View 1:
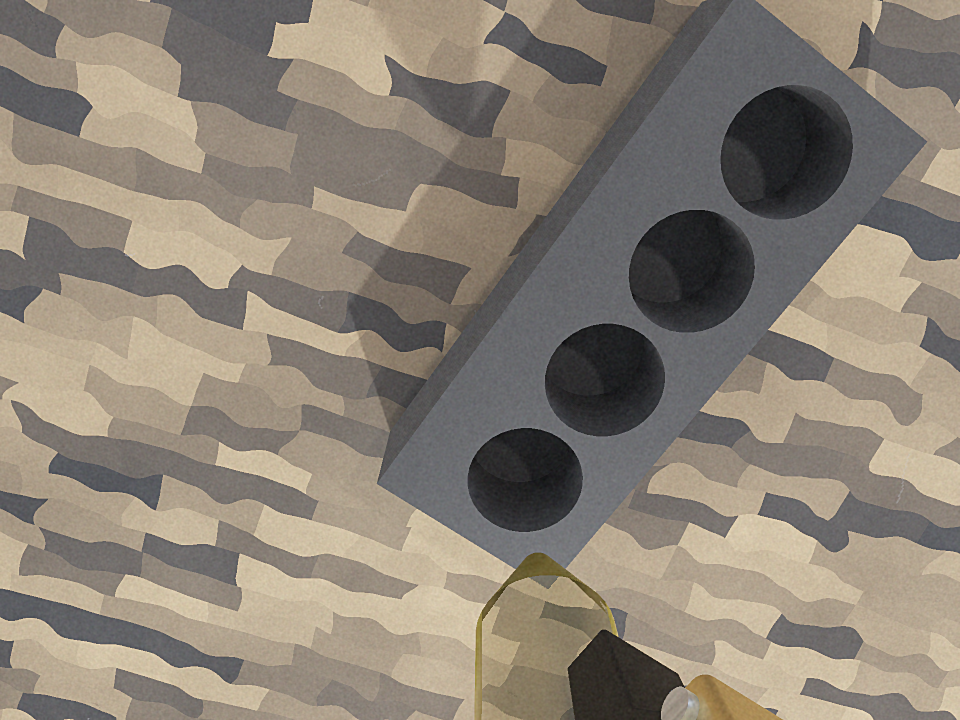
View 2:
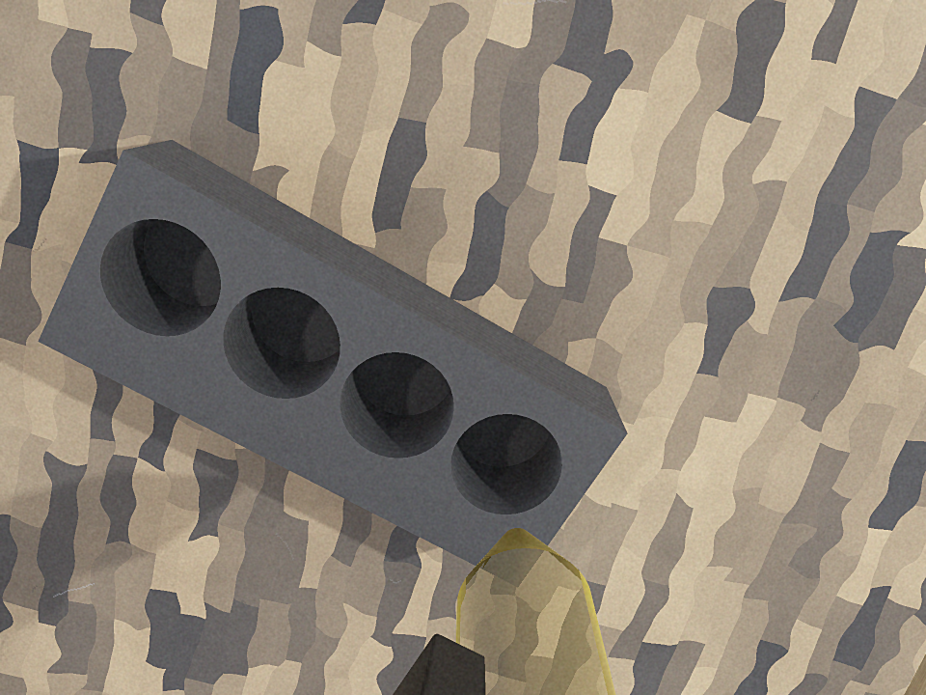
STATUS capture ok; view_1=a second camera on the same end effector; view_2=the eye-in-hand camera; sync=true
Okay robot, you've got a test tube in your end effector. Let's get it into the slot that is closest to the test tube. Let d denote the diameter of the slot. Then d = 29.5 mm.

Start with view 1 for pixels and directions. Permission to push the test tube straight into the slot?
Yes. It's lined up and straight, so push it straight in.
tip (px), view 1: [537, 565]
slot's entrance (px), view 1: [525, 481]
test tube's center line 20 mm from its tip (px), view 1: [544, 624]
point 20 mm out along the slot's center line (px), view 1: [529, 520]
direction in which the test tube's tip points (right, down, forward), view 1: [0.00, -0.32, 0.95]
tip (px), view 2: [516, 540]
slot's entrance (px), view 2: [506, 465]
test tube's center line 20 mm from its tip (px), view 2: [523, 596]
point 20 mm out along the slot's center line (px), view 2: [510, 502]
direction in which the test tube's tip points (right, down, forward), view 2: [0.00, -0.32, 0.95]
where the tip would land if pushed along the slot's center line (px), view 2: [508, 462]
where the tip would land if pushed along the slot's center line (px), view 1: [528, 482]
